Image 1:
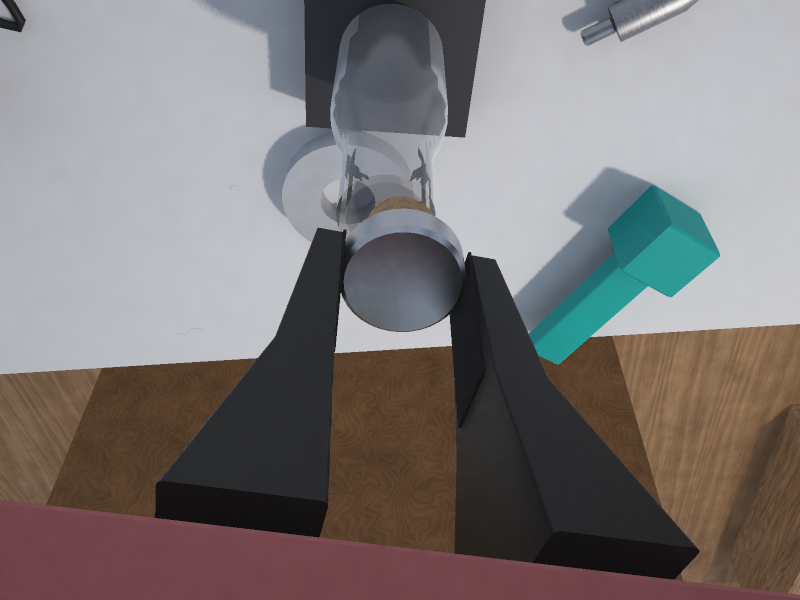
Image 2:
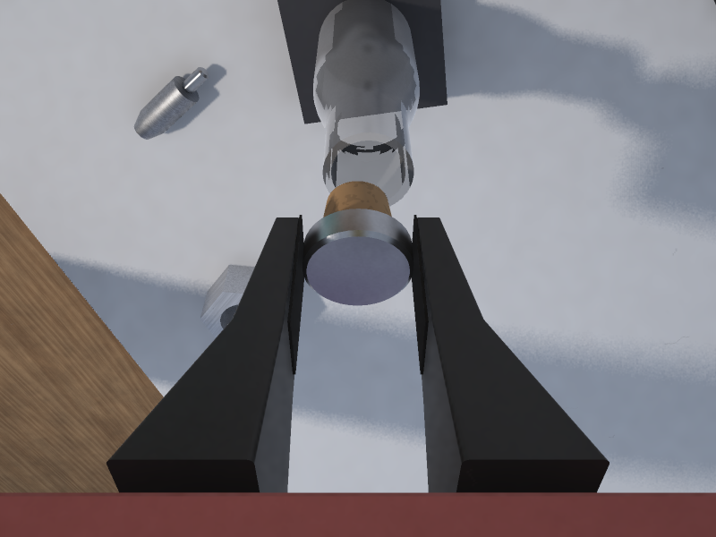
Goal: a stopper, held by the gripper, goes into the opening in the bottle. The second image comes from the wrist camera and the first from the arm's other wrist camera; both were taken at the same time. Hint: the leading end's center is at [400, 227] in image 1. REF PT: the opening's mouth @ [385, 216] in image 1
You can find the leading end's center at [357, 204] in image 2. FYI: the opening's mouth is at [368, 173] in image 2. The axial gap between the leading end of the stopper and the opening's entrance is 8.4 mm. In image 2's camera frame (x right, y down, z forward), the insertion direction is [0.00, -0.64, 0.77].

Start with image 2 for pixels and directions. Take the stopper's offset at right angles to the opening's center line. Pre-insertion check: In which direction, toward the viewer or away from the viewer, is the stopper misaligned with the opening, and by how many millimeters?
Away from the viewer, 3.9 mm
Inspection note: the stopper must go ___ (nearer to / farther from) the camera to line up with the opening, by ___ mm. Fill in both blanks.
Nearer to, 3.9 mm
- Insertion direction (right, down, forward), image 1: [0.01, -0.68, 0.74]
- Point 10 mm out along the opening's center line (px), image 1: [384, 242]
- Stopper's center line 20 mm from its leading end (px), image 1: [402, 275]
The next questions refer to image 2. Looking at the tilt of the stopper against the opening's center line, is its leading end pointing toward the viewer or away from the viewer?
Toward
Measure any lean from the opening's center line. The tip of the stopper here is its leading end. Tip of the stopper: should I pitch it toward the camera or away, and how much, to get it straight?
Away, 8°
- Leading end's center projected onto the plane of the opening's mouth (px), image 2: [357, 186]
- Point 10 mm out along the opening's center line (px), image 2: [368, 195]
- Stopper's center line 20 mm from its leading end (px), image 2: [358, 262]
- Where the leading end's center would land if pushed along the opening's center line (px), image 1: [401, 205]
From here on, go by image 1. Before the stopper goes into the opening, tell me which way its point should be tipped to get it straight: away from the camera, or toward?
Toward
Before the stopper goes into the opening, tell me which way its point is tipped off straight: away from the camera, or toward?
Away
